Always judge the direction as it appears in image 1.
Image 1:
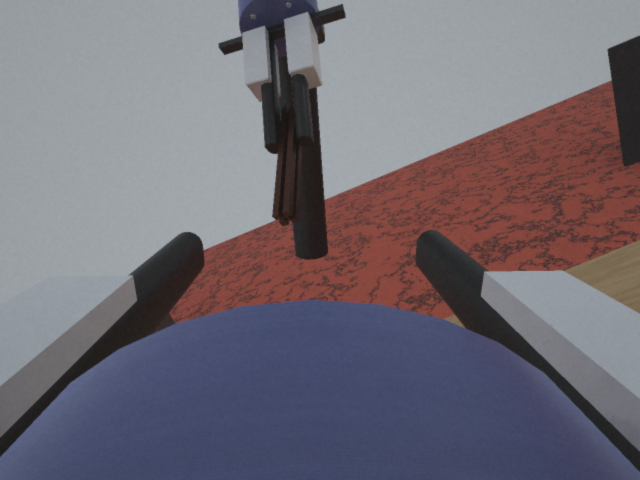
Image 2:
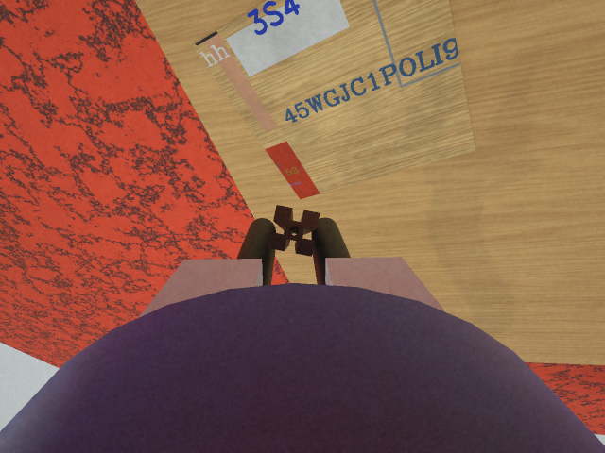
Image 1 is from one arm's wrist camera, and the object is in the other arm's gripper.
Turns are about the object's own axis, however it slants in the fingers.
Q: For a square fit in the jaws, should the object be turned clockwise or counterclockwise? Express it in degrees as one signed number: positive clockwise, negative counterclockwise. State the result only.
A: +11
